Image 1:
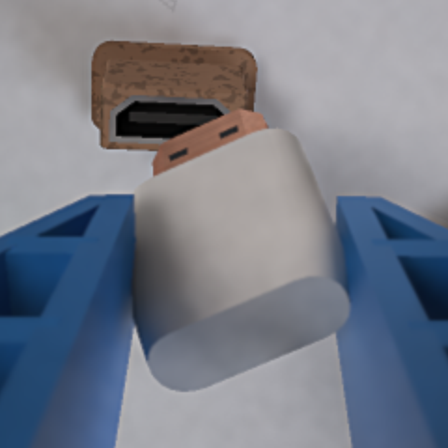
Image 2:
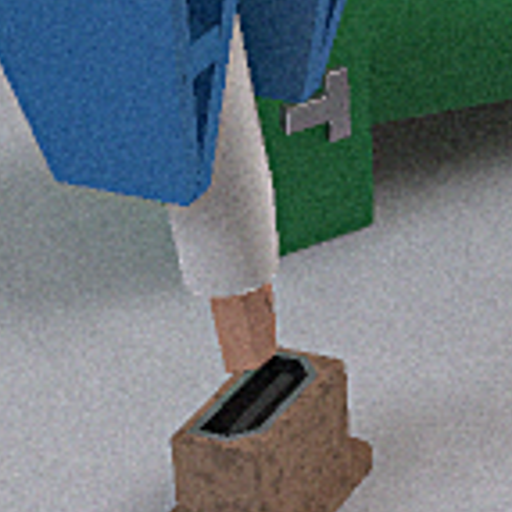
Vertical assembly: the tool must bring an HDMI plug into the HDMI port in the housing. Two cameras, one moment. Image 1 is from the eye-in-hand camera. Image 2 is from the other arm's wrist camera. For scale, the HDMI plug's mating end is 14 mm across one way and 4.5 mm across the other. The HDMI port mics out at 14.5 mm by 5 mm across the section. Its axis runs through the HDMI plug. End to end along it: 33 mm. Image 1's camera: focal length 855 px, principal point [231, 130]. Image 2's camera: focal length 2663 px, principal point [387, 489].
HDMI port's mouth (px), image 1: [173, 121]
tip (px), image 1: [207, 140]
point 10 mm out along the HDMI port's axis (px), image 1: [172, 154]
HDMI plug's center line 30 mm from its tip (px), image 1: [243, 312]
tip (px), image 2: [250, 329]
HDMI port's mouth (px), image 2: [259, 397]
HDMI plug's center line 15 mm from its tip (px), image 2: [217, 180]
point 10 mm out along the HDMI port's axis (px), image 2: [252, 301]
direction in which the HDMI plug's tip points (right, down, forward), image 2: [0.15, 0.81, 0.57]
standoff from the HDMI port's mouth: 9.5 mm
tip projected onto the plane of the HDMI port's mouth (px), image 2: [257, 422]
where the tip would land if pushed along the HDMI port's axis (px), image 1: [205, 109]

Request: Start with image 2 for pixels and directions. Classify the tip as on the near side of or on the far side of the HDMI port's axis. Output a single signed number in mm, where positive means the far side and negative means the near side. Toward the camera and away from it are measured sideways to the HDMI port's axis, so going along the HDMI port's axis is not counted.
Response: -4.4

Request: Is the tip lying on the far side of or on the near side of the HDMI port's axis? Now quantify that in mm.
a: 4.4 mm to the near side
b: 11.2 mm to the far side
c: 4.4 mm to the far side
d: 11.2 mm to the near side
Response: a

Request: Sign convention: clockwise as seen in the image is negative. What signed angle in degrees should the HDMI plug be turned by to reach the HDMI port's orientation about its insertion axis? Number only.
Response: -28

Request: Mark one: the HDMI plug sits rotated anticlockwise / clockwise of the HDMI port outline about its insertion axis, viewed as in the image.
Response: anticlockwise

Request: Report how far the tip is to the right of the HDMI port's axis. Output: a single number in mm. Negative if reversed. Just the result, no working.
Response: -0.4

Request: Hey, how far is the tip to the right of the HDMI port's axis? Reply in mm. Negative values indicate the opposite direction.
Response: -0.4

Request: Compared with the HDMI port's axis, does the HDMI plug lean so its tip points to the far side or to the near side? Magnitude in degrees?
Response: far side, 1°

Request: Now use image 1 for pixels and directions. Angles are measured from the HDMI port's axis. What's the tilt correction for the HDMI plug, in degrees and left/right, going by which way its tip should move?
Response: 4° right

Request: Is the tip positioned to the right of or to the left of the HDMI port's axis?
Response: right
